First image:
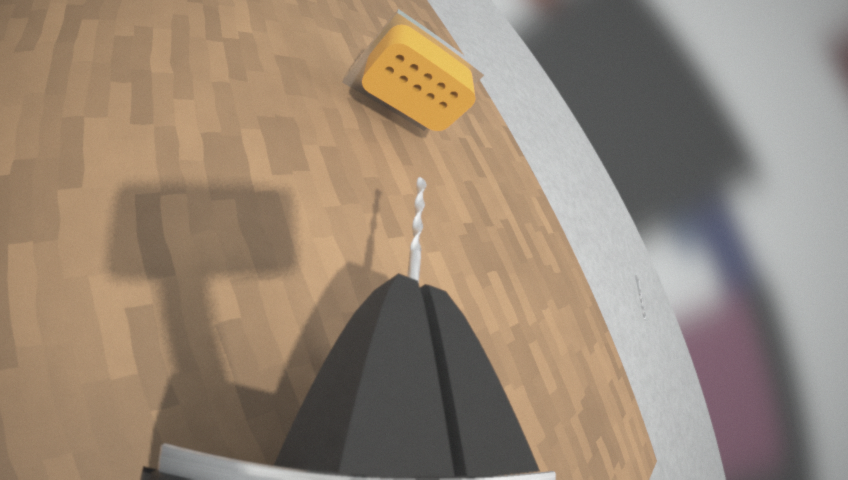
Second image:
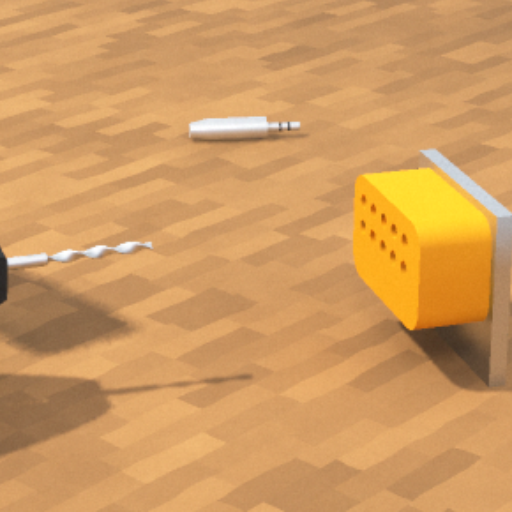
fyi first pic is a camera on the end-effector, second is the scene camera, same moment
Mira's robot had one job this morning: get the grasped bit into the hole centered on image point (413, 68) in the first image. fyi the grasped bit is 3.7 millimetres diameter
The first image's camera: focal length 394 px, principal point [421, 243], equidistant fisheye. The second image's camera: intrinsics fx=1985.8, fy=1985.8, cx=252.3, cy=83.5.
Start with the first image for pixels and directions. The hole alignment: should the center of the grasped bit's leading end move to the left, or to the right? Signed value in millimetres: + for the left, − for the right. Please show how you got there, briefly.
Leading end at [421, 180], hole at [413, 68]
Gap along the axis ≈ 71.7 mm
Pushed straight in, it lands at [424, 76]
Its miss has a component of 11.5 px to the right
Scale that way ≈ 2.06 px/mm
Offset = 11.5 / 2.06 = 5.6 mm
So: +5.6
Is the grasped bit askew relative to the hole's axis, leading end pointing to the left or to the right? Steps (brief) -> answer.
Leading end at [421, 180]
30 mm back along its center line: [415, 250]
If it were straight, that would be at [419, 249]
The difference has a component of 4.1 px to the left
At about 3.18 px/mm, that's 4.1 / 3.18 = 1.3 mm
Its rear end leans asin(1.3 / 30) = 2° that way, so its leading end points to the right
So: right
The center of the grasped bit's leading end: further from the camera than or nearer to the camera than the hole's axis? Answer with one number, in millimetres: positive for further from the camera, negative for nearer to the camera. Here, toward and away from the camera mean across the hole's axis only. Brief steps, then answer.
The first image: leading end at [421, 180], hole at [413, 68]
The second image: leading end at [150, 245], hole at [373, 211]
Let g be the gap along the axis, d the offset away from the first image's camera, and s the offset to the right in the first image
s ≈ 5.6 mm
In the first image it looks 39.8 mm out along the axis: 0.5 g + 0.86 d - 0.02 s = 39.8
In the second image it looks 65.3 mm out along the axis: 0.94 g - 0.08 d - 0.33 s = 65.3
Solving: g = 71.8 mm, d = 4.6 mm
So: +4.6
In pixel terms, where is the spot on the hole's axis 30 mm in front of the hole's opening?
[411, 102]
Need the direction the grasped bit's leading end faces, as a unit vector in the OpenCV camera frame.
[0.07, -0.83, 0.55]
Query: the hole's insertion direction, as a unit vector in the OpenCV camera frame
[0.02, -0.82, 0.57]
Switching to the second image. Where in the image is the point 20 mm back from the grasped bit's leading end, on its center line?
[83, 254]
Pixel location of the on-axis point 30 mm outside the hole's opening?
[279, 221]
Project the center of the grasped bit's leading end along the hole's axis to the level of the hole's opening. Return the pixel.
[382, 220]
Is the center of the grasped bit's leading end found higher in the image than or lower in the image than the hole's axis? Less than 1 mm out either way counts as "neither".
lower
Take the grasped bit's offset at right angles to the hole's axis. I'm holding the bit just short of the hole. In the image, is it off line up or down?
down
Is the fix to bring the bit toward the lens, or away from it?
Away from the lens, 6.5 mm.
